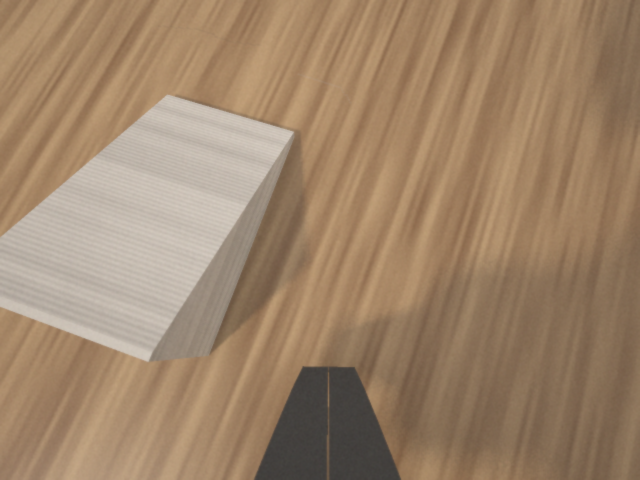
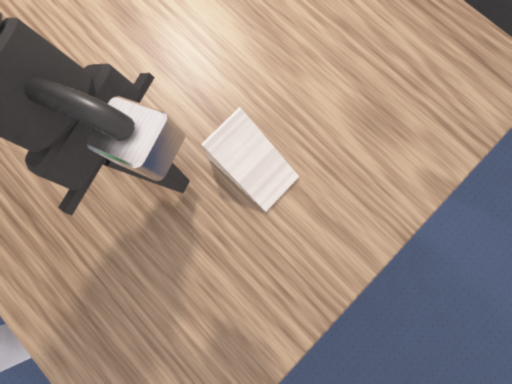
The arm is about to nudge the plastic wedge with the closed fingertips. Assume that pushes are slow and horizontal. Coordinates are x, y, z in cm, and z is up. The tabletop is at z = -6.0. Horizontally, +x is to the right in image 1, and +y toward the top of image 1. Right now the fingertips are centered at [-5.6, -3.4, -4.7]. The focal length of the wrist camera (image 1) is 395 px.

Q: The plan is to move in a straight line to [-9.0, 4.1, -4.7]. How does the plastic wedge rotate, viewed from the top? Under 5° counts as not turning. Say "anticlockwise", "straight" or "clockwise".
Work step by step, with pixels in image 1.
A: The push goes from [328, 372] to [224, 130].
In image 1, it goes mostly up.
The center of mass is at [155, 236].
The push's line passes right of the center of mass.
Pushing up, right of the center of mass, turns it counterclockwise.
Answer: anticlockwise

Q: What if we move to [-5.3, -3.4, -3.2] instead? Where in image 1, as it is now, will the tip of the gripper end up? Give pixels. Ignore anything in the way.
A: [344, 380]

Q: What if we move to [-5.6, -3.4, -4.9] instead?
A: [328, 371]
